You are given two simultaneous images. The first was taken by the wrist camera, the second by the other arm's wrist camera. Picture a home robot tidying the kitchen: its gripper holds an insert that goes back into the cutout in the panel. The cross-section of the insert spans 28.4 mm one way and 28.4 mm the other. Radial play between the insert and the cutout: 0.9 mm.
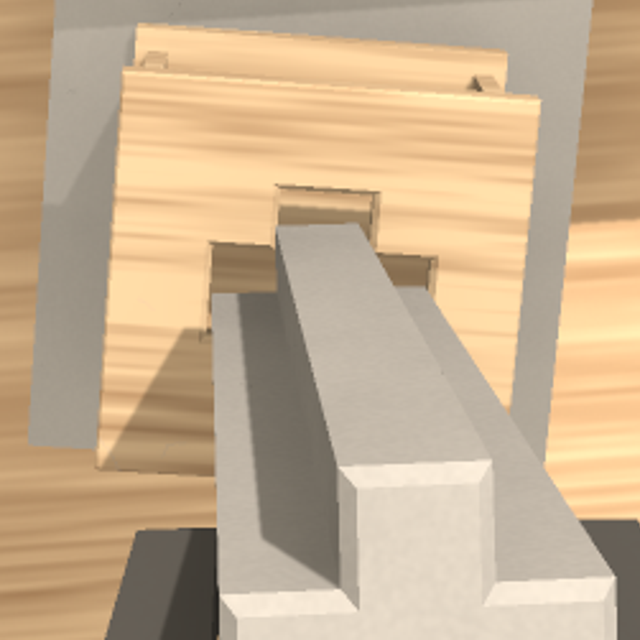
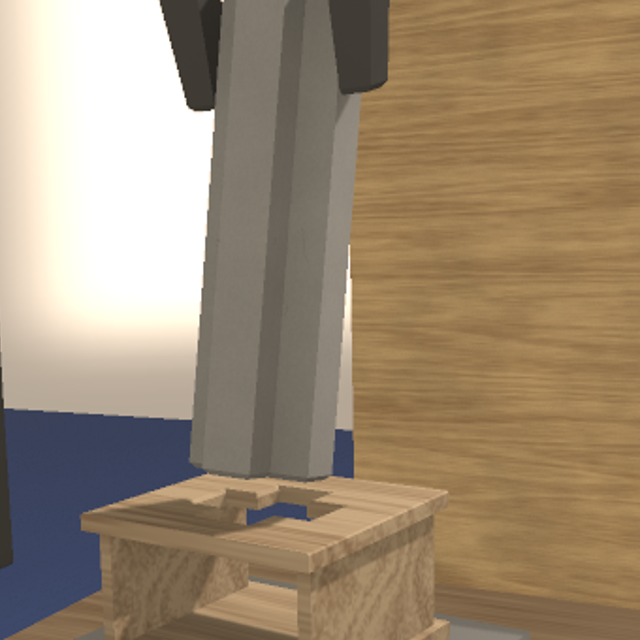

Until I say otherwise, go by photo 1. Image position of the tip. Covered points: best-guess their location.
(318, 330)
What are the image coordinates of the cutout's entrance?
(318, 300)
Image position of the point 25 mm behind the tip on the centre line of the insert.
(333, 378)
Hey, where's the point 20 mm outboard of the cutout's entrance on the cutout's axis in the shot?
(324, 357)
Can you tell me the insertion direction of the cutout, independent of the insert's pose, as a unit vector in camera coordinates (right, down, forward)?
[-0.02, -0.13, 0.99]
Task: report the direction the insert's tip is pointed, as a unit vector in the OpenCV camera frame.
[-0.05, 0.03, 1.00]
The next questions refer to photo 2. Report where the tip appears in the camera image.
(259, 473)
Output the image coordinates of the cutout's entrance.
(264, 503)
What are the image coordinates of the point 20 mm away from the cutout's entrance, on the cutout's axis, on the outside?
(262, 411)
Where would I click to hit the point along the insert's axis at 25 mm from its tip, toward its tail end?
(267, 356)
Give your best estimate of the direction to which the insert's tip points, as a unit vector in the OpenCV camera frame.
[-0.07, 1.00, 0.04]
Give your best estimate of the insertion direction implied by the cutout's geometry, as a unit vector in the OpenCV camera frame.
[0.04, 0.99, 0.15]
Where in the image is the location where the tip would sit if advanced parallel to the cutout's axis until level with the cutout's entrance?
(260, 505)
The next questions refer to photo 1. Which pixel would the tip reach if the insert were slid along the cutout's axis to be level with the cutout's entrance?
(316, 311)
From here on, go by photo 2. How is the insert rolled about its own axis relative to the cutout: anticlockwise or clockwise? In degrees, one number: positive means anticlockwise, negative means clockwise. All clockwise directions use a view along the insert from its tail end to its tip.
5.6
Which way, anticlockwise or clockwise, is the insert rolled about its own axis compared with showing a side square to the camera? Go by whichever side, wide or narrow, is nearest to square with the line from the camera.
clockwise
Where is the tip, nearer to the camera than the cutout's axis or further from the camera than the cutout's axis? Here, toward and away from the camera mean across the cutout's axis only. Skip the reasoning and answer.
nearer
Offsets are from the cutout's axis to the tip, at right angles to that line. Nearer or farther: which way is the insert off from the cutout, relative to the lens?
Nearer
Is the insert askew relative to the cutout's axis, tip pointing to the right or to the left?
left
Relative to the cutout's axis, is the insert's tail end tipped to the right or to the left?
right
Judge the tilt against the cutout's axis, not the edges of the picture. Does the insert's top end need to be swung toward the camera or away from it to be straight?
The top end needs to be swung toward the camera.
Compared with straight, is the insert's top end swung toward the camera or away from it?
The top end is swung away from the camera.
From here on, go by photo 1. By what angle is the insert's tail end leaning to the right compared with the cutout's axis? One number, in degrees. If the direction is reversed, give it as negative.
2.6
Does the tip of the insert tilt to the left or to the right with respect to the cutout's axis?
left
